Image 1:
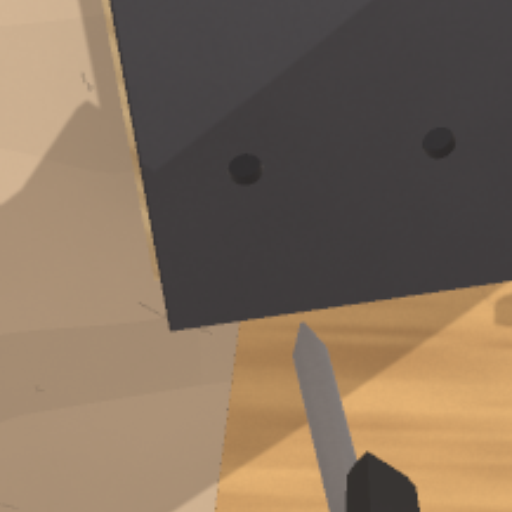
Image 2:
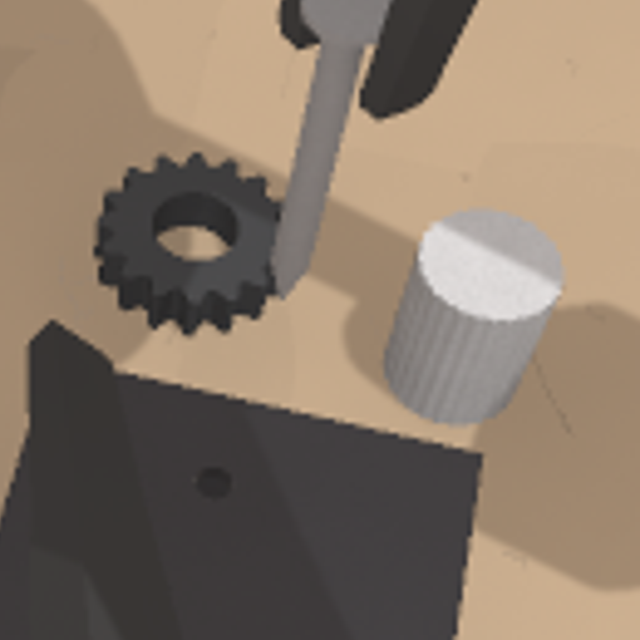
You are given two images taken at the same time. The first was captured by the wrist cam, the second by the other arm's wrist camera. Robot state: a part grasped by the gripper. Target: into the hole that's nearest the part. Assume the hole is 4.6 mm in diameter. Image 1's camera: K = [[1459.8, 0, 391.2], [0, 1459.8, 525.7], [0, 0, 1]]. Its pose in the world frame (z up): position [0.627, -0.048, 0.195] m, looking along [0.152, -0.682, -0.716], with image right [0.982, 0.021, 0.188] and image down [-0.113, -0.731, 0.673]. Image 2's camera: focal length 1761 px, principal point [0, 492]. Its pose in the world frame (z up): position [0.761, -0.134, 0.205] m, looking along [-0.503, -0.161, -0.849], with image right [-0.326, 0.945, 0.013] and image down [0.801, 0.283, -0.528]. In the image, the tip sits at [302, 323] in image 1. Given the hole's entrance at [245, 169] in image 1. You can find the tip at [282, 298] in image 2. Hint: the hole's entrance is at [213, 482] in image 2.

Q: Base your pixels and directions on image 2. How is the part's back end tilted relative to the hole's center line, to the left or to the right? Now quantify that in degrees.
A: 0.0°

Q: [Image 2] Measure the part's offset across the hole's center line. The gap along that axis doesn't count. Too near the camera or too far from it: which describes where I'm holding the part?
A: Too near the camera.

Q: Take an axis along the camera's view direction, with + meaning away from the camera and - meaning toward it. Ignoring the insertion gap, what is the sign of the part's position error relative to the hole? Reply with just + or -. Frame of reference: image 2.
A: -

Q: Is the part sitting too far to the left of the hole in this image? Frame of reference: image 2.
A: No

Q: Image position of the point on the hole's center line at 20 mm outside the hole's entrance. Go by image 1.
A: [264, 251]

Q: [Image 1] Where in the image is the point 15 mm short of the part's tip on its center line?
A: [323, 406]

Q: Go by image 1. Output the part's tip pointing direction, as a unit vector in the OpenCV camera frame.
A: [-0.19, -0.67, 0.72]

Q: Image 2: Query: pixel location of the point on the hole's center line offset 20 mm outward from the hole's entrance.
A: [234, 388]

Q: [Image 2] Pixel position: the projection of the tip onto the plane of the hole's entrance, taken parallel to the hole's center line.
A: [233, 501]

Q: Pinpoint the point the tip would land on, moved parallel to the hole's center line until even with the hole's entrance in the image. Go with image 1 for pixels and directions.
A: [258, 148]

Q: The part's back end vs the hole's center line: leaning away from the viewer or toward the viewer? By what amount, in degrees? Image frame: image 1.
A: 0.0°

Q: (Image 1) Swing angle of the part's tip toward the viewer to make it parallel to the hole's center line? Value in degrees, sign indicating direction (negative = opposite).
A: 0.0
